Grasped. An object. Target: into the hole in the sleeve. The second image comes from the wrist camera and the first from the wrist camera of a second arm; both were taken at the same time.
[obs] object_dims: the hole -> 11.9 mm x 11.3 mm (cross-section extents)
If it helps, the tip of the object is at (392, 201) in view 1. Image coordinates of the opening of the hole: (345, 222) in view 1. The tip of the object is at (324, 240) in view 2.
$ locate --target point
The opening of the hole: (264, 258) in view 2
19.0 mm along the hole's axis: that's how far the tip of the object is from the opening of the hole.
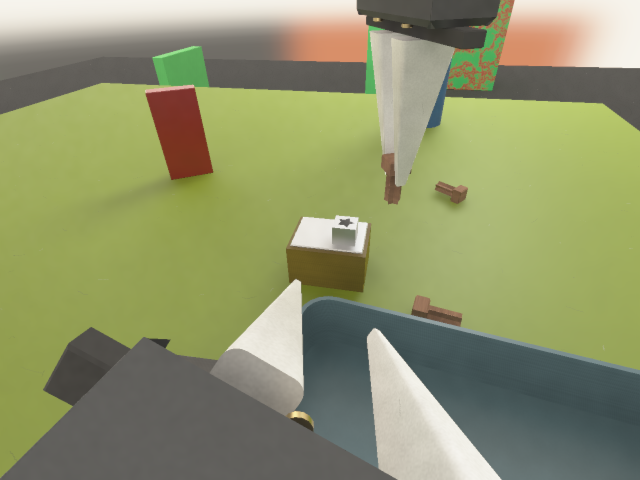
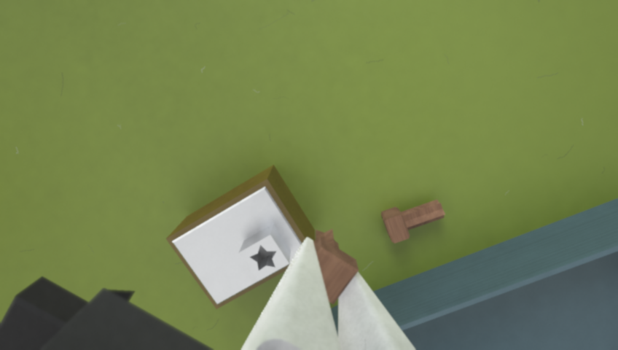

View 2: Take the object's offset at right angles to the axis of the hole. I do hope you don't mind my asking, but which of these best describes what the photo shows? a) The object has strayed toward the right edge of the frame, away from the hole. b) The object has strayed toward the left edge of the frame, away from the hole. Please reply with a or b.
a
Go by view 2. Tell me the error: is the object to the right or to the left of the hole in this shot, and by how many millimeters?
To the right, 23 millimeters
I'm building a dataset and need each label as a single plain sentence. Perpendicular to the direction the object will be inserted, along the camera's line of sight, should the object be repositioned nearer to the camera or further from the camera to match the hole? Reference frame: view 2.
It should be repositioned further from the camera.
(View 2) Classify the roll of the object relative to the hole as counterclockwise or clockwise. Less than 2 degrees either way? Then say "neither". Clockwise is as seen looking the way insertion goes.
Counterclockwise
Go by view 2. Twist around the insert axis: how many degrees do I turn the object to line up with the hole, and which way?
26°, clockwise
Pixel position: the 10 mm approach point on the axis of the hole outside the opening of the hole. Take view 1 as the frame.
(345, 209)
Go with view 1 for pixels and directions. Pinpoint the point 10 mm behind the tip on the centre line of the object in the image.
(393, 187)
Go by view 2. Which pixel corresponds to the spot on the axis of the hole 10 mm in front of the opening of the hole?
(261, 268)
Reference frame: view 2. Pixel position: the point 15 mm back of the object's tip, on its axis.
(325, 256)
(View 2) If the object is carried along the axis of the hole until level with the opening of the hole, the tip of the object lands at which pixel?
(323, 222)
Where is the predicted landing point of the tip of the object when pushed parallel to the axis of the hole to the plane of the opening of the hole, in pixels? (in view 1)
(389, 225)
